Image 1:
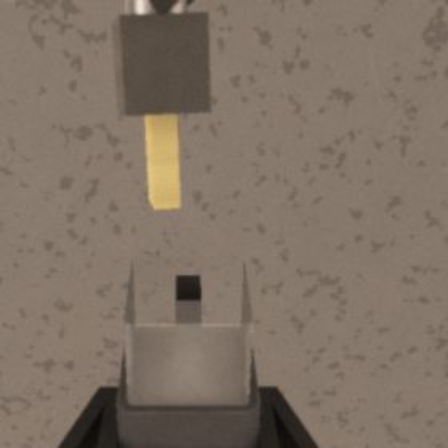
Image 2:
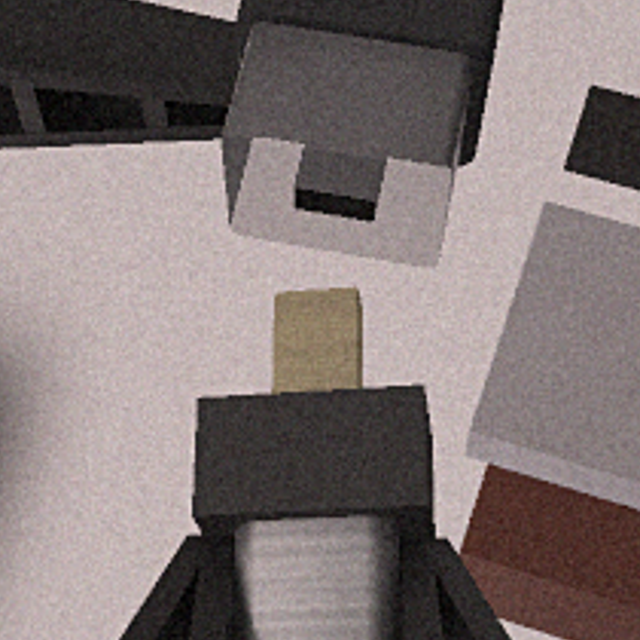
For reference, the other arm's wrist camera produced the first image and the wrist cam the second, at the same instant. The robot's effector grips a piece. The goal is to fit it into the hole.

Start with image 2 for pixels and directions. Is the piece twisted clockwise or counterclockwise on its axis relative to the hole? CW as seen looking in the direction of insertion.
counterclockwise
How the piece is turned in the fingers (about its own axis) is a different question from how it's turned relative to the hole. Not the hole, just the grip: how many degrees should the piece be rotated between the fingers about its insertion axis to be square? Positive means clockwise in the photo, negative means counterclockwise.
8°
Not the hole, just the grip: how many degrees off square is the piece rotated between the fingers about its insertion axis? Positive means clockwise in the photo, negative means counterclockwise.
-8°
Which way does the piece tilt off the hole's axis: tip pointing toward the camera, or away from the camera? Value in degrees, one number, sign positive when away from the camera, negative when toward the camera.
3
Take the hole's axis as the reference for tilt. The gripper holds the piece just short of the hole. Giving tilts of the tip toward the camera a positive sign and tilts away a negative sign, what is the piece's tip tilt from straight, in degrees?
-3°
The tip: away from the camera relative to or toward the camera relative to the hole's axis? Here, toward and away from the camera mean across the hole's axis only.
toward
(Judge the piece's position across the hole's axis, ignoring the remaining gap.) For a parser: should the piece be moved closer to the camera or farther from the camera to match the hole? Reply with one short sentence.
It should be moved farther from the camera.
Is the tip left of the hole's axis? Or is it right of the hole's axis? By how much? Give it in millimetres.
0.5 mm right
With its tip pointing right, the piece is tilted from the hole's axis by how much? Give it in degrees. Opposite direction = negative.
-11
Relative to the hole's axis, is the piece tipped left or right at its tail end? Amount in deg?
11° right
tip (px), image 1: (164, 204)
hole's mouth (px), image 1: (188, 287)
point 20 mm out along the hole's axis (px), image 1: (188, 132)
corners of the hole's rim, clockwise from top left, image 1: (175, 275), (200, 275), (201, 300), (174, 300)
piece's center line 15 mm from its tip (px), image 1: (158, 73)
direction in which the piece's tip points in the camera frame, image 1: [0.03, 0.93, 0.37]
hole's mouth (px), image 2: (334, 205)
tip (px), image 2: (318, 299)
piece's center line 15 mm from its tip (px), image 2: (317, 464)
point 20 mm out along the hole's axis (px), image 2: (286, 409)
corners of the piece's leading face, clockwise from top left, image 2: (273, 291), (358, 286), (363, 306), (280, 311)
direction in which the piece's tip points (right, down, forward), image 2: [0.02, -0.91, 0.42]
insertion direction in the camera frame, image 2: [0.21, -0.90, 0.38]
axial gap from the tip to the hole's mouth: 11.0 mm
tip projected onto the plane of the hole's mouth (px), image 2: (344, 187)
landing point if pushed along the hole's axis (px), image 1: (165, 284)
